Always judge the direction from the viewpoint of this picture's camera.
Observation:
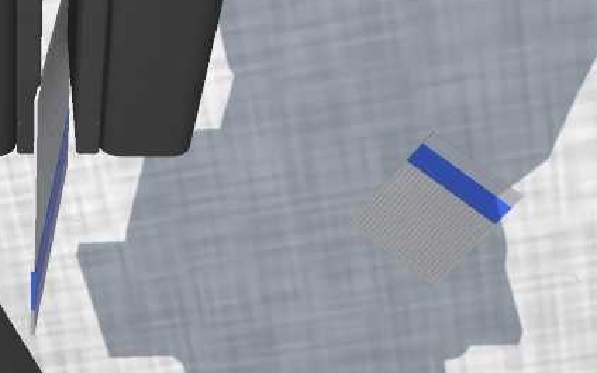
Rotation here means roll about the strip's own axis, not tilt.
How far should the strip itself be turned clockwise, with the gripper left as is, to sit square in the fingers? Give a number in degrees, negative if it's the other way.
-10
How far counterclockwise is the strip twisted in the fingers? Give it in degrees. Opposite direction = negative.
-10
